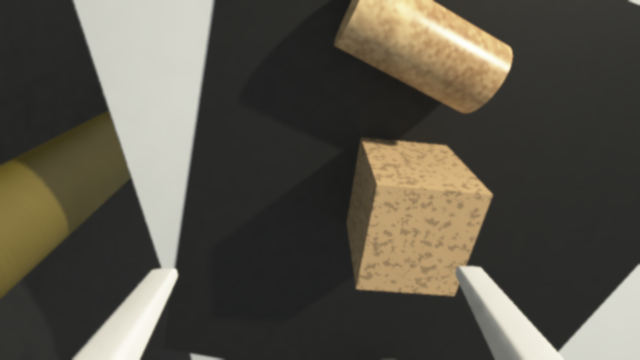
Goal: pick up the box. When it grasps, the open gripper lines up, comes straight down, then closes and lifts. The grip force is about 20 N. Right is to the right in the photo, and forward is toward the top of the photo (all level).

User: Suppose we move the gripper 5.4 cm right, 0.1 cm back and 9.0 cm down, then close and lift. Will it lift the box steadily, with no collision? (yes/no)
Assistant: no

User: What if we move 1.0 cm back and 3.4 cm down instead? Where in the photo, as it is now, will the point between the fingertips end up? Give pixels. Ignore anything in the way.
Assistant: [316, 235]

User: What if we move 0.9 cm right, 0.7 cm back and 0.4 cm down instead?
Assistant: [344, 278]

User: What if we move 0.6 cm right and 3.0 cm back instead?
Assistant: [333, 336]
